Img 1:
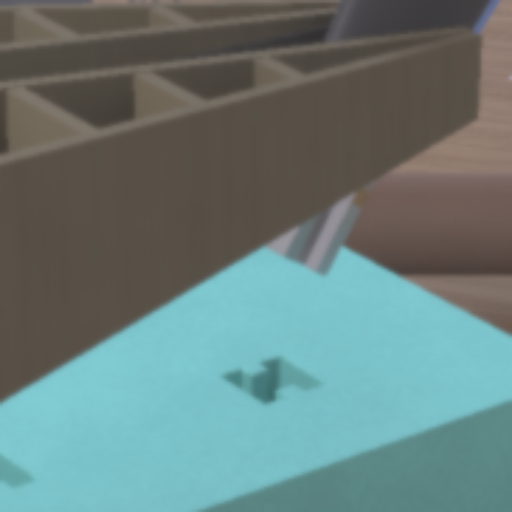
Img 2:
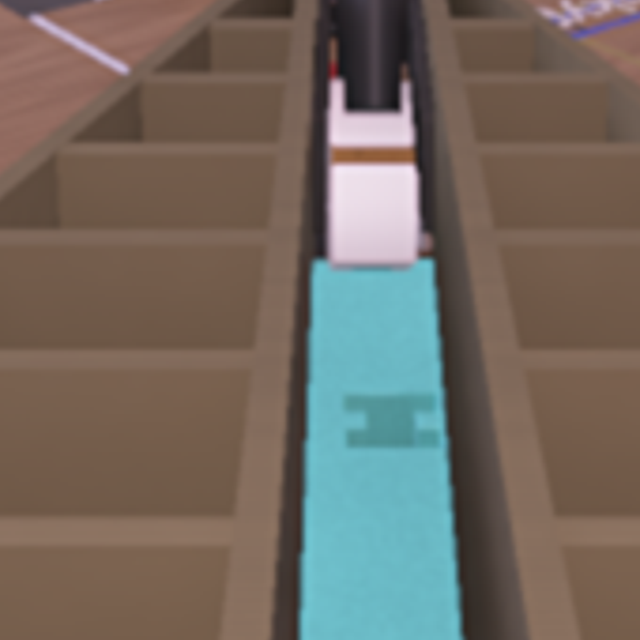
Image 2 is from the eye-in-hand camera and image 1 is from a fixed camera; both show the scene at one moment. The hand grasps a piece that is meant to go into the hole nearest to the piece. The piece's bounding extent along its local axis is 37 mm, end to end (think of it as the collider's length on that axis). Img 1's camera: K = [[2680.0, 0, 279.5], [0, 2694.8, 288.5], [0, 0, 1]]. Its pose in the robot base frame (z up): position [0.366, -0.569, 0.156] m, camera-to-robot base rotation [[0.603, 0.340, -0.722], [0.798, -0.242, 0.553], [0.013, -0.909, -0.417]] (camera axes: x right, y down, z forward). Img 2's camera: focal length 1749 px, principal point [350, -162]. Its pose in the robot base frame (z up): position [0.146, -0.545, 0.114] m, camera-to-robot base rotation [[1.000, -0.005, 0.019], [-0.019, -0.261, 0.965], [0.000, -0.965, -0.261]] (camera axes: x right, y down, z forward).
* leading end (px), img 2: [372, 268]
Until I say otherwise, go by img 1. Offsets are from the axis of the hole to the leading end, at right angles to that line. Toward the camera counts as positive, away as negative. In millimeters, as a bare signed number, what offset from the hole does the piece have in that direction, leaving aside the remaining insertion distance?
-3
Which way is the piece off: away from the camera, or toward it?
away
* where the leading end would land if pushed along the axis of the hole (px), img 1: [282, 367]
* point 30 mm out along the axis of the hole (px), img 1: [276, 127]
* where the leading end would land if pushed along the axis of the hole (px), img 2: [371, 402]
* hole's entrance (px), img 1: [272, 379]
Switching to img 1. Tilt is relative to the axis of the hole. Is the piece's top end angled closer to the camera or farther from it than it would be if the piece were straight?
It's angled farther from the camera.
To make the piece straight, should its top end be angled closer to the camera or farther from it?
It should be angled closer to the camera.
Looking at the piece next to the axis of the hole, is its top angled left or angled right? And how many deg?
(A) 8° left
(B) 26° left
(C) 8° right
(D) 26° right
D
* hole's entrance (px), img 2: [392, 419]
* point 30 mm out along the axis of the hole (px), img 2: [394, 112]
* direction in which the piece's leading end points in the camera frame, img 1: [-0.46, 0.89, 0.04]
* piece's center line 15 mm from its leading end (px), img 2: [370, 101]
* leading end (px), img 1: [284, 255]
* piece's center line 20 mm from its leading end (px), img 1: [366, 93]
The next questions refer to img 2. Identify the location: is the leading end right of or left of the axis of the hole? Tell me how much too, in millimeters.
2 mm left
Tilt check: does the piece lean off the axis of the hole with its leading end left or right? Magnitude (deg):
1° right
